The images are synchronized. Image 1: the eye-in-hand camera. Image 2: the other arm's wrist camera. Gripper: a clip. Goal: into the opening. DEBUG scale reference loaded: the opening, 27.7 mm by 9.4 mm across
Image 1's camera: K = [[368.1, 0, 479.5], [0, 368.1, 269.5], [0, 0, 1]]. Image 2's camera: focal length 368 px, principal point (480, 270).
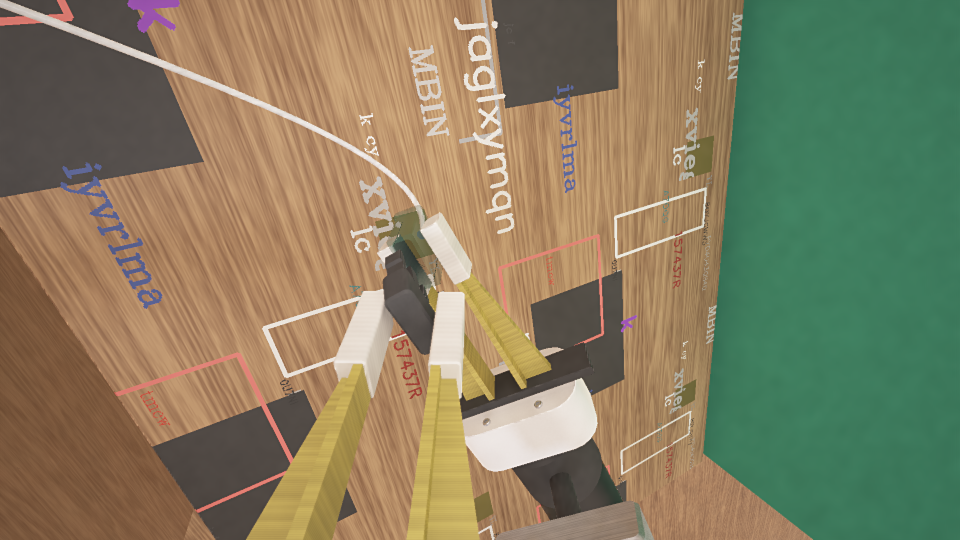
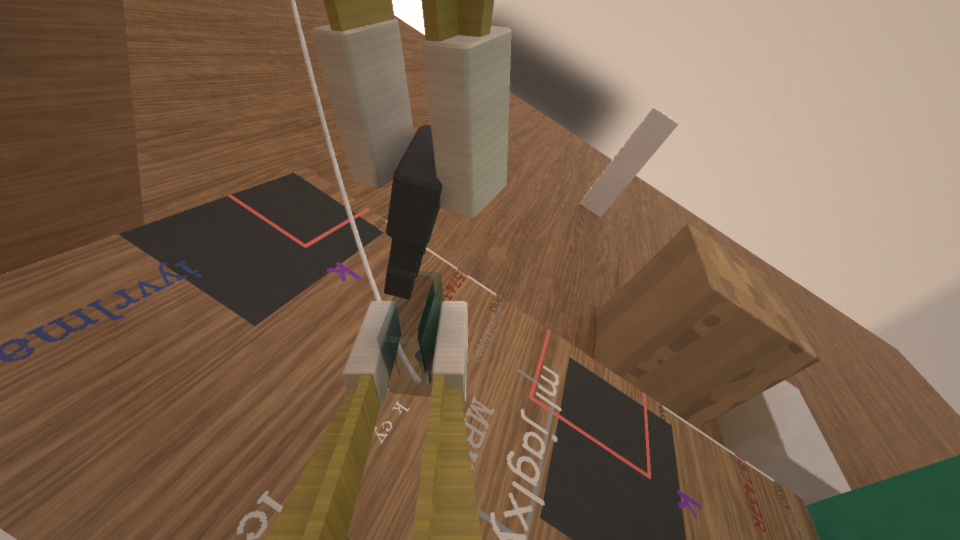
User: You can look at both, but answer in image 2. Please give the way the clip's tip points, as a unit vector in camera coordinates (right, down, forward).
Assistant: [-0.27, 0.69, 0.67]
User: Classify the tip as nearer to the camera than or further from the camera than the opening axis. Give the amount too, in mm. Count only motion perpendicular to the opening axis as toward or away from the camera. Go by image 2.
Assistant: Further, 3 mm
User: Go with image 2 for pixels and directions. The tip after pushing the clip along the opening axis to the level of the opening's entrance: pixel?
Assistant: (411, 296)
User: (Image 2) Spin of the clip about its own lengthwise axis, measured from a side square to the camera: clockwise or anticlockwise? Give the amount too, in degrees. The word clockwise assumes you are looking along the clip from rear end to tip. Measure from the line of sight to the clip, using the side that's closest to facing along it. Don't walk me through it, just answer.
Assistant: Clockwise, 6°
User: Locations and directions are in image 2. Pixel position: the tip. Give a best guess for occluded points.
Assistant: (406, 269)
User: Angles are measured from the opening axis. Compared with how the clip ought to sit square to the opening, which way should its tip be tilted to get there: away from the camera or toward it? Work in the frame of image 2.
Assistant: Toward it
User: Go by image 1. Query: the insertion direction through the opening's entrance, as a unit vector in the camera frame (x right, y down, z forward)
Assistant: [0.00, -0.57, 0.82]
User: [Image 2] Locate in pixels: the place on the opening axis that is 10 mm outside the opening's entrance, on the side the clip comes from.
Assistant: (406, 282)
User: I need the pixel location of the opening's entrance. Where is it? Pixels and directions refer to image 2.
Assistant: (411, 303)
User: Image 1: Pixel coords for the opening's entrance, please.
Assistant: (414, 264)
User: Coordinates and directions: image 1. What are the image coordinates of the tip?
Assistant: (405, 273)
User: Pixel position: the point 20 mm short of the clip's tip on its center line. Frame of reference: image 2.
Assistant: (416, 220)
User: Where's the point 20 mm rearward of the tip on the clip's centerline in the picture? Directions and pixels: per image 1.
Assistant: (410, 295)
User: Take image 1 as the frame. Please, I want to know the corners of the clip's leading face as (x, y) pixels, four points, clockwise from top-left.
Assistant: (384, 257), (400, 249), (425, 287), (410, 295)
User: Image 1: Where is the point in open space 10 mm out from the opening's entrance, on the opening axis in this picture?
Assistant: (411, 275)
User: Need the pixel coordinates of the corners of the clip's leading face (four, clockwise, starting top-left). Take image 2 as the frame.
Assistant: (403, 243), (425, 249), (409, 300), (383, 293)
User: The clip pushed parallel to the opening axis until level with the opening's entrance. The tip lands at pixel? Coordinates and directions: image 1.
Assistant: (409, 259)
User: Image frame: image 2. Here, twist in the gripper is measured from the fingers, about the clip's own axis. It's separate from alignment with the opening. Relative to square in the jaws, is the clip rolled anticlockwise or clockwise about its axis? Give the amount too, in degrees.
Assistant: Anticlockwise, 25°
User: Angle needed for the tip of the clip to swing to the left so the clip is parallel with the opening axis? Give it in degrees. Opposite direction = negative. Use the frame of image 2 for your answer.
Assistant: -16
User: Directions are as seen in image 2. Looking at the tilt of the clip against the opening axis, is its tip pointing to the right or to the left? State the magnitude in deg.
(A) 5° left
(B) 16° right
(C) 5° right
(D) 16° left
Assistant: D
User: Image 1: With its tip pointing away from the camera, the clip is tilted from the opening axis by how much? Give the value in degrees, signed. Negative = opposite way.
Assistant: 12
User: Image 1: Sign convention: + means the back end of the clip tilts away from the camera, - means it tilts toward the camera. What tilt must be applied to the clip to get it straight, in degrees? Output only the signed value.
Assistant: +12
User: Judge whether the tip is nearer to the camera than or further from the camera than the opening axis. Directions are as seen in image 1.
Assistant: Nearer
